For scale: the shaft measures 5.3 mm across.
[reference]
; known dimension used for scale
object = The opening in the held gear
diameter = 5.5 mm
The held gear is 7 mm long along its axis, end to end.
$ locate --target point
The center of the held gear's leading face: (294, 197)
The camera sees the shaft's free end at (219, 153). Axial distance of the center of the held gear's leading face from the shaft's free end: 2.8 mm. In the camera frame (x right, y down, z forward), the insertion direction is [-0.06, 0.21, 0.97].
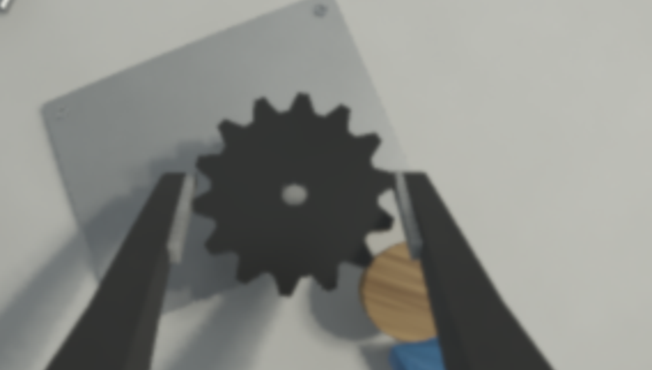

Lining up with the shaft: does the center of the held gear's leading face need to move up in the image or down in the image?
up

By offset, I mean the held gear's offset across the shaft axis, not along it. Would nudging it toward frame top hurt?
No

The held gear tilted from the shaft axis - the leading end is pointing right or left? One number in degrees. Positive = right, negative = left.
-1

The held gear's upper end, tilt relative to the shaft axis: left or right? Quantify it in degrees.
right, 1°

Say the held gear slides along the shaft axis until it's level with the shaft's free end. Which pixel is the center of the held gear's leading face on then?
(294, 198)

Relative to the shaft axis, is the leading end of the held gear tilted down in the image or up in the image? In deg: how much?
down, 2°

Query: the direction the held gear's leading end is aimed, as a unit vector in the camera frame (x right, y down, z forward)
[-0.07, 0.25, 0.97]

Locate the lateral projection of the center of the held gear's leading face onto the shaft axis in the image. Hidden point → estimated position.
(217, 151)
